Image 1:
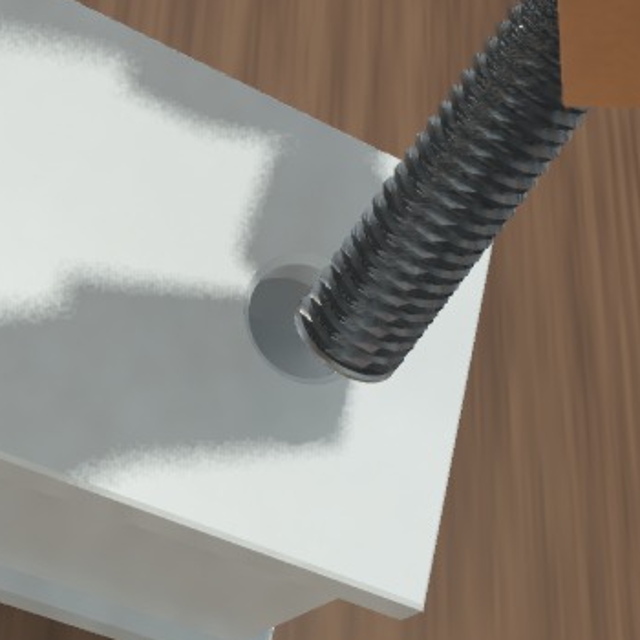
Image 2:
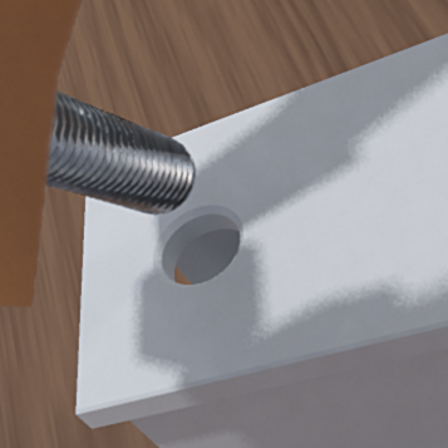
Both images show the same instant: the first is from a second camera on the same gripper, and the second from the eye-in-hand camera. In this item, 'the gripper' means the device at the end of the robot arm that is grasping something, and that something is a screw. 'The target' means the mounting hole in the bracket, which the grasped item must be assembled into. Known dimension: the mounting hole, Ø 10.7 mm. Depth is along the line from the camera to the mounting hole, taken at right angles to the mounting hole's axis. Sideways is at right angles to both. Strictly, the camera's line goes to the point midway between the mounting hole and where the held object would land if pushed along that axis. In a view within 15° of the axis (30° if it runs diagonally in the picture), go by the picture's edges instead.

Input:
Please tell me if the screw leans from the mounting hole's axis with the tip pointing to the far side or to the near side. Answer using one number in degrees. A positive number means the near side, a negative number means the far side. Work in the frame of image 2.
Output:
-25
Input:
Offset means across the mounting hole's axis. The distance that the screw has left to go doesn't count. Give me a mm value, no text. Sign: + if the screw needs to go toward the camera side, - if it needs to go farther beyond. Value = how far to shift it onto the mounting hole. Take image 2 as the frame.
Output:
4.9
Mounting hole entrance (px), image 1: (308, 317)
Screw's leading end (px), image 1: (344, 341)
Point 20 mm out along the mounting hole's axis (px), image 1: (419, 230)
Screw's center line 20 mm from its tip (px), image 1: (477, 159)
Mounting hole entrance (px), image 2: (197, 245)
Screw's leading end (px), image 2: (159, 176)
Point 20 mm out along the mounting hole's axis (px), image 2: (117, 151)
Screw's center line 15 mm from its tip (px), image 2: (103, 157)
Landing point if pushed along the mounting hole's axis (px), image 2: (191, 214)
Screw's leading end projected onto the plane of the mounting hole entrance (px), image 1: (299, 373)
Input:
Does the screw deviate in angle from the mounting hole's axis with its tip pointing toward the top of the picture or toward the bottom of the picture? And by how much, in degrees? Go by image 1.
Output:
15° down
